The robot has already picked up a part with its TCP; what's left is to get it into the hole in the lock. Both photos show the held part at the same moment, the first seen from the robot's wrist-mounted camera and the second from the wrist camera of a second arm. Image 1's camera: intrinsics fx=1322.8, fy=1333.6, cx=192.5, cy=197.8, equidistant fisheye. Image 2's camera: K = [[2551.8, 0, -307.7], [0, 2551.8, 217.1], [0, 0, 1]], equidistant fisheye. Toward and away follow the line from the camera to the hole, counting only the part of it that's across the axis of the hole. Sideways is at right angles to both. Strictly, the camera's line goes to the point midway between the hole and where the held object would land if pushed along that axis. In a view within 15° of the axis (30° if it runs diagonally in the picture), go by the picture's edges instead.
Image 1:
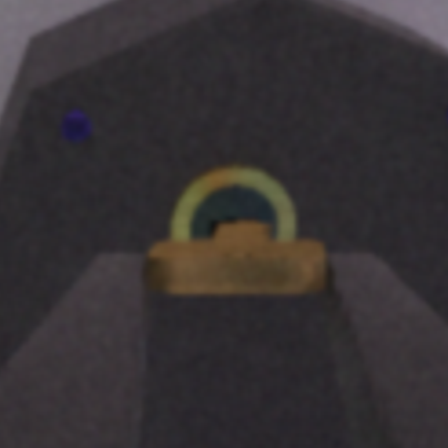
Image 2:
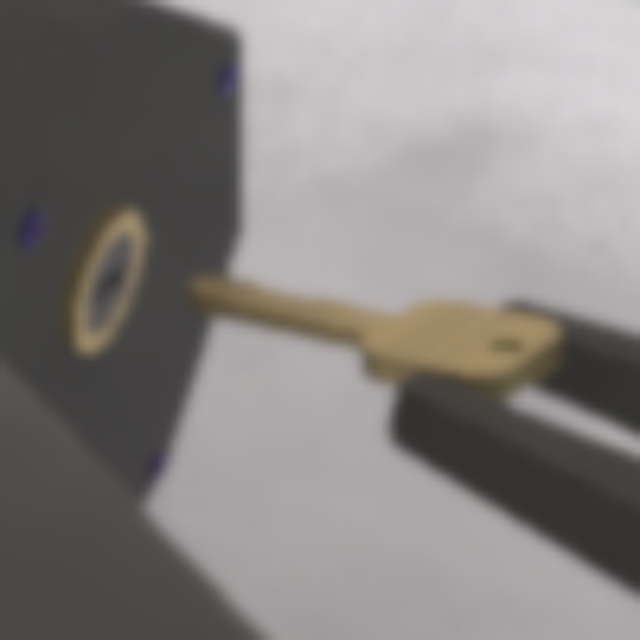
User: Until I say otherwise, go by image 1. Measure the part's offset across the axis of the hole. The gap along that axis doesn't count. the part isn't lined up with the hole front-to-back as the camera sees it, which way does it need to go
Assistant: back, away from the camera

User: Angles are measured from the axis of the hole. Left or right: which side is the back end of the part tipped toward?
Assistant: Left

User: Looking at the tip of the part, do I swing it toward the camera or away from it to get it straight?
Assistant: Toward

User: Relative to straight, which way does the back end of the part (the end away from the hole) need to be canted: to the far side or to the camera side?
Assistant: Far side

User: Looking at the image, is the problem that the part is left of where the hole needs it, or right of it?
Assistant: It's right of it.
